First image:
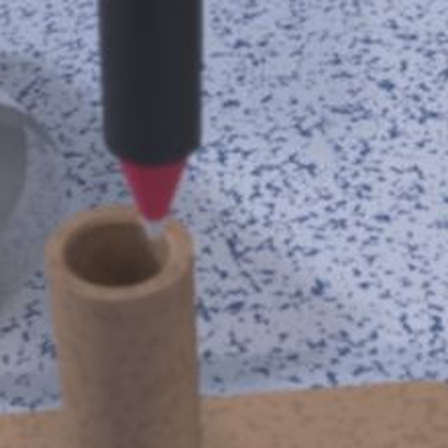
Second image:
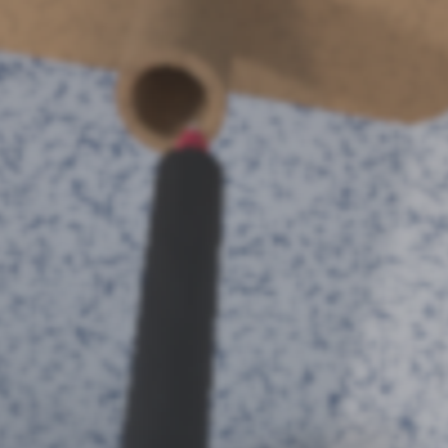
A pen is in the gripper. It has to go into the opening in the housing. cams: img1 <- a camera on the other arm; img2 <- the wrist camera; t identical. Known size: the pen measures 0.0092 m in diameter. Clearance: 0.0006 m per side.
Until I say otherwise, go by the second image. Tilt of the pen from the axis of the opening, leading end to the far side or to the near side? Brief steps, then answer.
Leading end at (195, 125)
50 mm back along its center line: (172, 366)
If it were straight, that would be at (159, 346)
The difference has a component of 17.2 px to the far side
At about 7.48 px/mm, that's 17.2 / 7.48 = 2.3 mm
Its back end leans asin(2.3 / 50) = 3° that way, so its leading end points to the near side
So: Near side
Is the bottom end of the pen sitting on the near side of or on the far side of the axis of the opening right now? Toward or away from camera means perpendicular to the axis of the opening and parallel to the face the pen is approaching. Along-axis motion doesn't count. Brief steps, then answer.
The second image: leading end at (195, 125), opening at (170, 103)
The first image: leading end at (154, 237), opening at (118, 250)
Let g be the gap along the axis, d the offset away from the second image's camera, and s the offset to the right in the second image
s ≈ 3.7 mm
In the second image it looks 1.8 mm out along the axis: 0.45 g + 0.89 d - 0.02 s = 1.8
In the first image it looks 1.0 mm out along the axis: 0.77 g - 0.64 d - 0.05 s = 1.0
Solving: g = 2.3 mm, d = 0.9 mm
So: Far side
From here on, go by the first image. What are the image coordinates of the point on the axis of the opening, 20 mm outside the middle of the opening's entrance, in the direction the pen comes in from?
(105, 81)
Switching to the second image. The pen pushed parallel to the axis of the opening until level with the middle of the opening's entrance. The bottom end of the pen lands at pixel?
(196, 117)
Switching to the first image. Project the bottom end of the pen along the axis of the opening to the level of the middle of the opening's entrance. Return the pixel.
(155, 255)
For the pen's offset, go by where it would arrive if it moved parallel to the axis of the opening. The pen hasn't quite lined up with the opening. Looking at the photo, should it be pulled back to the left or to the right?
It should be pulled back to the left.
